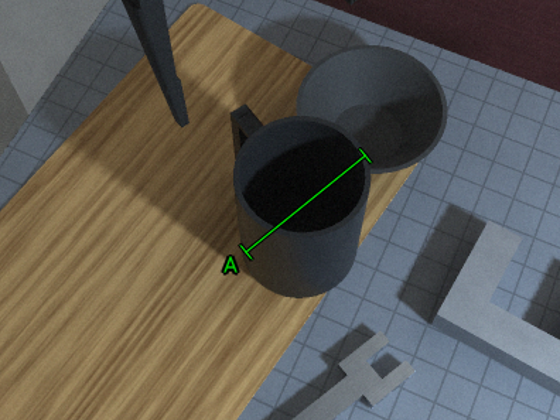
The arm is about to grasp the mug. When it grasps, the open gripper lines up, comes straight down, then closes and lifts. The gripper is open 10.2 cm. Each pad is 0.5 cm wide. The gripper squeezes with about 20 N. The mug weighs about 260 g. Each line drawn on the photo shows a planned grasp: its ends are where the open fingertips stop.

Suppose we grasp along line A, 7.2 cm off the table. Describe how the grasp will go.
It's held firmly, and lifts cleanly.
